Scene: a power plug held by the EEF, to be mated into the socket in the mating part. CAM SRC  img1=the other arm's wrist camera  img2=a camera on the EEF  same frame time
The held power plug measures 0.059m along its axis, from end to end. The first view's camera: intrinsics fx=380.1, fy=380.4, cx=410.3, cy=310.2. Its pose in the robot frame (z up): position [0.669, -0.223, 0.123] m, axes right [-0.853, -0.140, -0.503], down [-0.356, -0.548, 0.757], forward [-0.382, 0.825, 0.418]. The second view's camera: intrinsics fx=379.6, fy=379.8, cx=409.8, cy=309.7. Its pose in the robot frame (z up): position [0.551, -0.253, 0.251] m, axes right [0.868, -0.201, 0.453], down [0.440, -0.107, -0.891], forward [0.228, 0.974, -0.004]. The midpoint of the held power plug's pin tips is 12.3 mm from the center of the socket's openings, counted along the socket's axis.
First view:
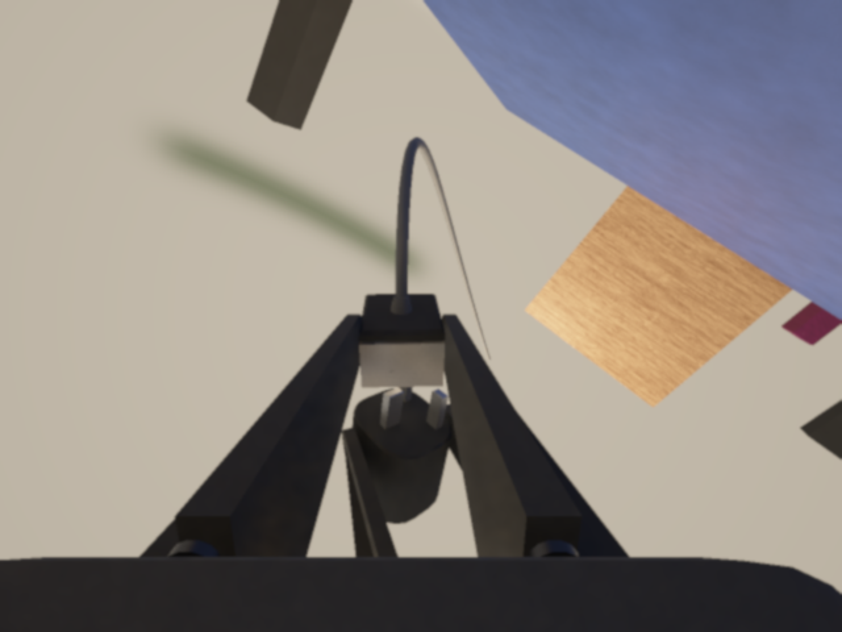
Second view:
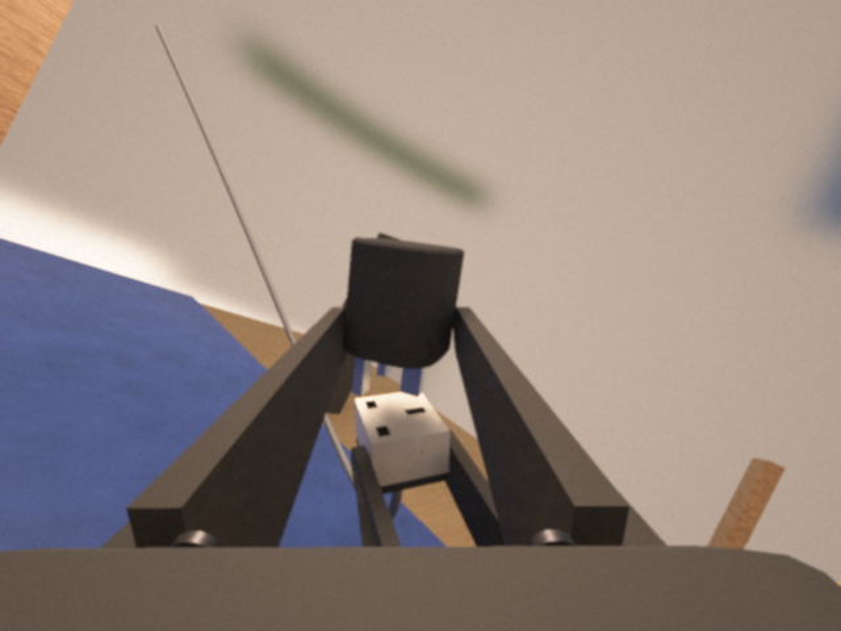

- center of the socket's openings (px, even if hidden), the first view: (401, 360)
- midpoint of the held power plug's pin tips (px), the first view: (407, 386)
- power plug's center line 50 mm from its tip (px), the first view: (395, 469)
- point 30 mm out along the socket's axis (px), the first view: (401, 416)
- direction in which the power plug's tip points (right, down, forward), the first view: [0.13, -0.90, -0.42]
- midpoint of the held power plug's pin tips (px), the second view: (393, 388)
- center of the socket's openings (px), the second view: (398, 413)
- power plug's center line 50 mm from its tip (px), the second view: (407, 267)
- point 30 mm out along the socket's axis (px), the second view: (398, 346)
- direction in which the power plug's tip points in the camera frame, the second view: [-0.12, 0.97, 0.21]
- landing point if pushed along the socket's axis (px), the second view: (393, 415)
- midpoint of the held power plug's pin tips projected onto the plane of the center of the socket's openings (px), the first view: (407, 362)
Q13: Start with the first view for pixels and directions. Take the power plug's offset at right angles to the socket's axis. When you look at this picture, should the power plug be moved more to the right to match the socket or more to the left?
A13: left
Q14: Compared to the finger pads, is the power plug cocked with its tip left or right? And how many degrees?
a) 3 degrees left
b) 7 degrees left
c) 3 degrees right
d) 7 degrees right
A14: d
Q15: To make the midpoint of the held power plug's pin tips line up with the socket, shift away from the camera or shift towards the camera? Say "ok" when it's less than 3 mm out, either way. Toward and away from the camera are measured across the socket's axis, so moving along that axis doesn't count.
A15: ok
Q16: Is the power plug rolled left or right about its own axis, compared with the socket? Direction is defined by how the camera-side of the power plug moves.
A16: right
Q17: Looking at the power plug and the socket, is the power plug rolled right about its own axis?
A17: yes
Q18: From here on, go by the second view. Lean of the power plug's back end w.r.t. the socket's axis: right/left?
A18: right
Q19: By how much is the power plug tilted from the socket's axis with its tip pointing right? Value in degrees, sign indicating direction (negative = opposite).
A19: -7
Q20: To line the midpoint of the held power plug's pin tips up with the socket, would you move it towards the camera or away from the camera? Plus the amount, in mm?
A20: away, 1.9 mm
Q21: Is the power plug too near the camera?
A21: Yes
